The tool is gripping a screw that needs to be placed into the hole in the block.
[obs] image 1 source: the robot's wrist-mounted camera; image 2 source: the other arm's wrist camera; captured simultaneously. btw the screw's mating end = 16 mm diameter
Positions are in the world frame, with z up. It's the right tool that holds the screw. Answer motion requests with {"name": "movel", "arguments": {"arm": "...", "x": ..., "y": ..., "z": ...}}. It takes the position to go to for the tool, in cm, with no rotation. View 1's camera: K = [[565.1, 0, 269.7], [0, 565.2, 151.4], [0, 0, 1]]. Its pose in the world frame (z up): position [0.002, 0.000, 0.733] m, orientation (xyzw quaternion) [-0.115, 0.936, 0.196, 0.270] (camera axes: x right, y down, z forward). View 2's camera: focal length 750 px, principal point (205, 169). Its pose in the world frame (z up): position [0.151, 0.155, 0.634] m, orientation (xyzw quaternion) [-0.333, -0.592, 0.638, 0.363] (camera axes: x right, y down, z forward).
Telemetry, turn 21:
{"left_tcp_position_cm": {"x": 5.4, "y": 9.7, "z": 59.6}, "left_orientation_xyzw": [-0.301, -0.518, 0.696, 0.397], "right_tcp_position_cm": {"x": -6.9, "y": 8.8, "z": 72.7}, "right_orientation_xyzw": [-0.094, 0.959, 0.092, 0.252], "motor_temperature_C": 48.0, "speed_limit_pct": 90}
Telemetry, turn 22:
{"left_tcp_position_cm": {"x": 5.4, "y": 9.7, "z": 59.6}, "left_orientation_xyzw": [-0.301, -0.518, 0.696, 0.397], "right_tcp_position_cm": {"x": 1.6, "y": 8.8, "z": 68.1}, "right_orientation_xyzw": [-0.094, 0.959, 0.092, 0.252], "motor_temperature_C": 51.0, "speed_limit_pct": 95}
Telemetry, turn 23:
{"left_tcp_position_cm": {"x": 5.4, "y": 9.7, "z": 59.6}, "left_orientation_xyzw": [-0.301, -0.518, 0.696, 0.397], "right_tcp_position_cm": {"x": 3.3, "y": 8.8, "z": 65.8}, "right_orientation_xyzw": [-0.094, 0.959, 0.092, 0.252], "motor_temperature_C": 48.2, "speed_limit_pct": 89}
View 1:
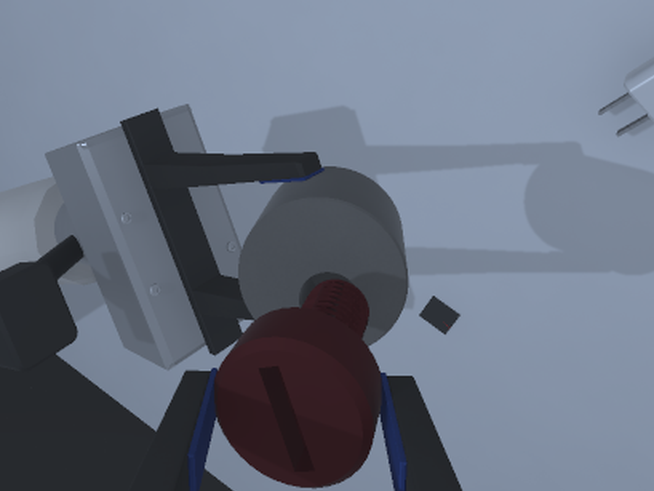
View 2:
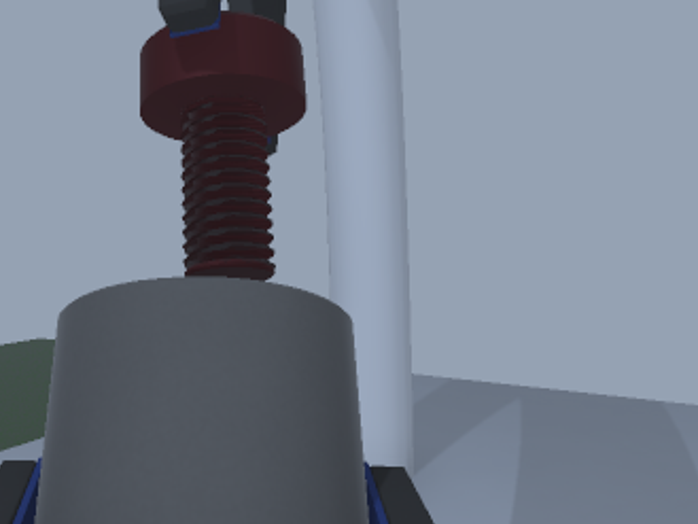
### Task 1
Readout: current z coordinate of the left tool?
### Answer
59.6 cm
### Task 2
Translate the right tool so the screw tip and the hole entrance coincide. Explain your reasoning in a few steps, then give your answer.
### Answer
Now at {"x": 3.3, "y": 8.8, "z": 65.8}
Move by {"x": 0.6, "y": 0.6, "z": -0.7}
x: 3.3 + 0.6 = 3.9
y: 8.8 + 0.6 = 9.4
z: 65.8 - 0.7 = 65.1
=> {"name": "movel", "arguments": {"arm": "right", "x": 3.9, "y": 9.4, "z": 65.1}}
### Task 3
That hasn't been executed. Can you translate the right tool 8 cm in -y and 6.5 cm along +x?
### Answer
{"name": "movel", "arguments": {"arm": "right", "x": 9.8, "y": 0.8, "z": 65.8}}
